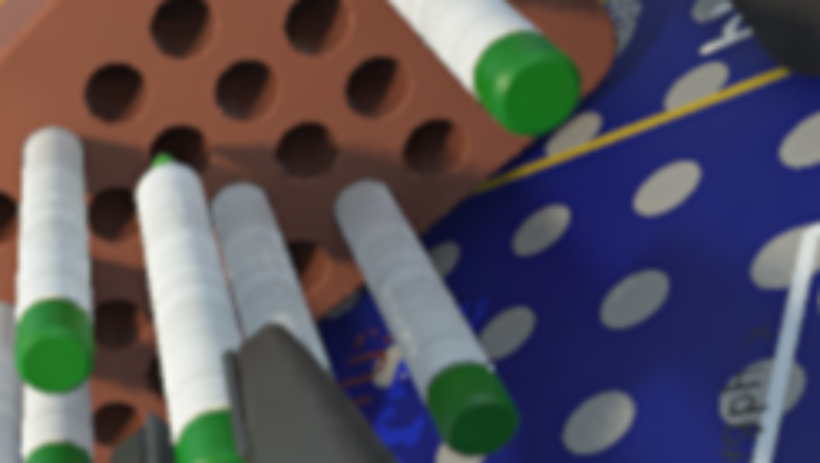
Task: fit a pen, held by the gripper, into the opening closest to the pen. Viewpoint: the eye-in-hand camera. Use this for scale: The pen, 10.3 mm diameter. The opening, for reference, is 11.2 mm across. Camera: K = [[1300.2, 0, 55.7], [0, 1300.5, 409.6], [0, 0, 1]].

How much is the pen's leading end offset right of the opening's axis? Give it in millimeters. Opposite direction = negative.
-3.2

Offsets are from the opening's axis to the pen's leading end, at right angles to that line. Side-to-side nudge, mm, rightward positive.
3.2 mm

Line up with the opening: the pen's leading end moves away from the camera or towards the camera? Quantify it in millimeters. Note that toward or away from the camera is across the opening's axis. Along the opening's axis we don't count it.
Away, 4.0 mm

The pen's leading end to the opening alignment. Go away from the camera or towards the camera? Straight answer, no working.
Away

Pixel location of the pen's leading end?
[161, 155]

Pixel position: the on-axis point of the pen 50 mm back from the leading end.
[187, 282]

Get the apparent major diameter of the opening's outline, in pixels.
63 px

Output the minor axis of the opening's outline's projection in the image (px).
58 px

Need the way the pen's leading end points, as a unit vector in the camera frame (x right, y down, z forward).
[0.00, -0.52, 0.85]

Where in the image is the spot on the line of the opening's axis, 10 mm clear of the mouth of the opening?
[185, 175]

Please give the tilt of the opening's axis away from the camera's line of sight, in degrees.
21°

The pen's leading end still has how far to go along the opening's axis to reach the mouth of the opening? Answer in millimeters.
8.2 mm

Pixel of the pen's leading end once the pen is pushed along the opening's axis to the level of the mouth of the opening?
[158, 138]

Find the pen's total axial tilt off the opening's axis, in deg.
0°
